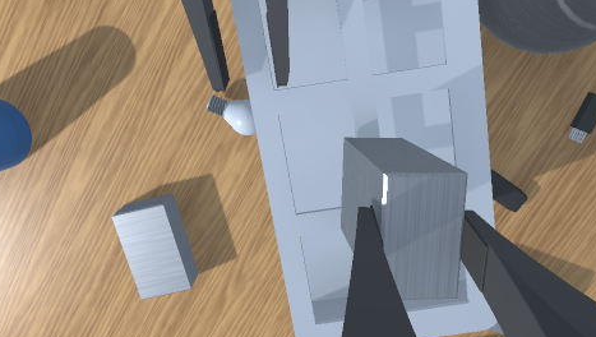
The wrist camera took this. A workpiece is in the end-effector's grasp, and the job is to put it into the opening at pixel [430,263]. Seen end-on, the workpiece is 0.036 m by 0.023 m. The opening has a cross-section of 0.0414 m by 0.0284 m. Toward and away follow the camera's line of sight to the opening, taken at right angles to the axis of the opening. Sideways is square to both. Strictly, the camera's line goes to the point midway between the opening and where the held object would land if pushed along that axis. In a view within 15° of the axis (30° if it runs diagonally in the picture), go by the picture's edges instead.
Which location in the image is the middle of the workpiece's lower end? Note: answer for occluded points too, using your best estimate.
[370, 182]

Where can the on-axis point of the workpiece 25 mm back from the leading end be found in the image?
[386, 199]

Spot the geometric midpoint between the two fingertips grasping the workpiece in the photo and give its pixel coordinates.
[412, 225]

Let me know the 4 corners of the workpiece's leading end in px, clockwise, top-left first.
[345, 139], [399, 139], [394, 224], [342, 224]

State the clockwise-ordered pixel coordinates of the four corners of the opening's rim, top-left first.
[391, 222], [460, 212], [469, 303], [402, 312]

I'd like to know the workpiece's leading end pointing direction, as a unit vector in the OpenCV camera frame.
[-0.13, -0.19, 0.97]

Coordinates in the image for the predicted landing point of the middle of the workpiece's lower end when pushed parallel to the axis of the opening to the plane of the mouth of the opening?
[370, 180]

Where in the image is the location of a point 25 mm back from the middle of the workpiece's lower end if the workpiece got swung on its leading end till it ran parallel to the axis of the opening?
[377, 203]

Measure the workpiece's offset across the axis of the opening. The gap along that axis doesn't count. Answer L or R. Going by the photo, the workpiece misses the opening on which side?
L

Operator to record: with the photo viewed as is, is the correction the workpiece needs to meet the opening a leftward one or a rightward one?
Rightward

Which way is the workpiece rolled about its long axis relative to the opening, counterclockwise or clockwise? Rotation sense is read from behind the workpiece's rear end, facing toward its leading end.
clockwise

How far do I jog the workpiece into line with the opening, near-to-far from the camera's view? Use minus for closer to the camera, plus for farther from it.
+43.4 mm
